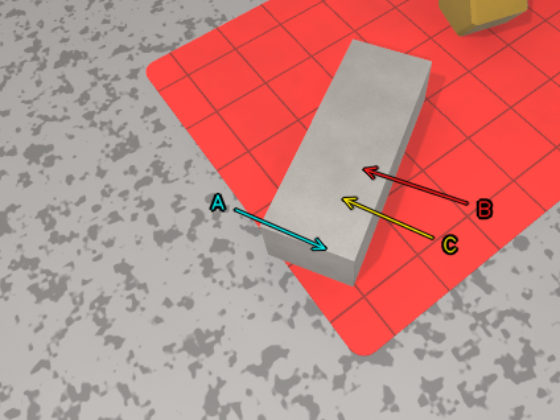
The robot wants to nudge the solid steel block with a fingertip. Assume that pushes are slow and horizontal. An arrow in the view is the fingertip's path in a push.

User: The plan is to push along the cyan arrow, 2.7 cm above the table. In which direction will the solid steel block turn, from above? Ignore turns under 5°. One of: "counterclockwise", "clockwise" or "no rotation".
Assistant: counterclockwise
